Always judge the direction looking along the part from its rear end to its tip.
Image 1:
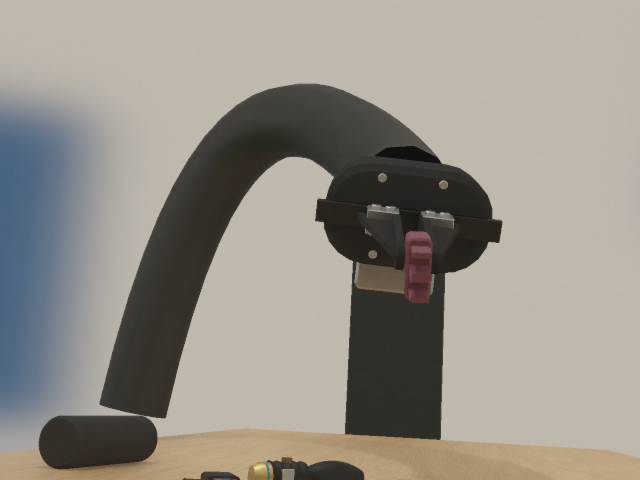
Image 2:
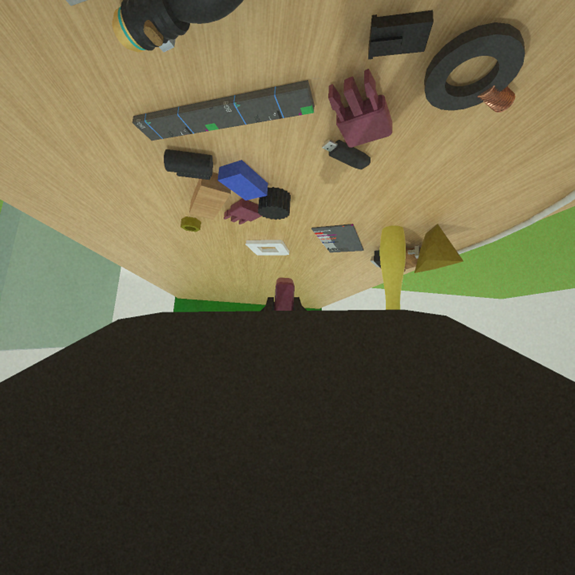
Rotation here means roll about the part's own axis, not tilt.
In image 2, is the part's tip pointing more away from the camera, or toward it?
Away

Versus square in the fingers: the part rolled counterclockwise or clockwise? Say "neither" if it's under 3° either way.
Clockwise

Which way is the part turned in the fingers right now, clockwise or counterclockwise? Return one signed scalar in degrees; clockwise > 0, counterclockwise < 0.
4

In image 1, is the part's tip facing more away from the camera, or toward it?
Toward
